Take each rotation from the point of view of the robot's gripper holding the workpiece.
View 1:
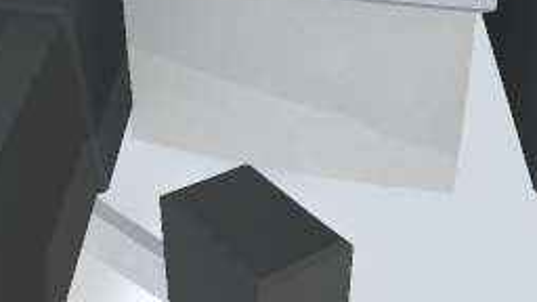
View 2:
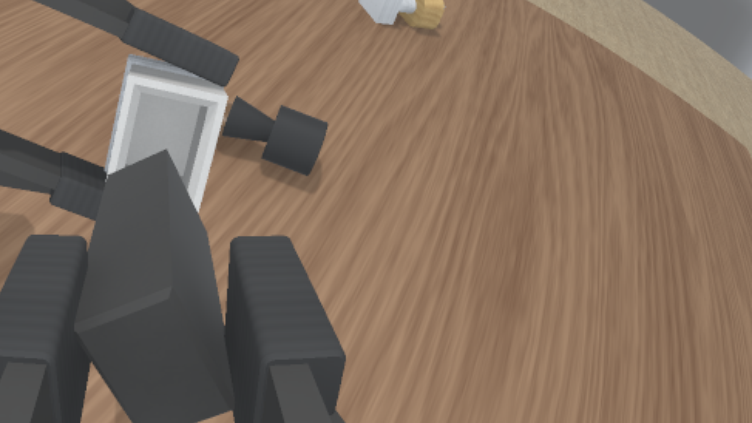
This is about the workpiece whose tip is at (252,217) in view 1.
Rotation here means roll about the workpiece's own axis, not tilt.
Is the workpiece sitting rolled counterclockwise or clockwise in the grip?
Counterclockwise
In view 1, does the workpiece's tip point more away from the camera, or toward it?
Toward
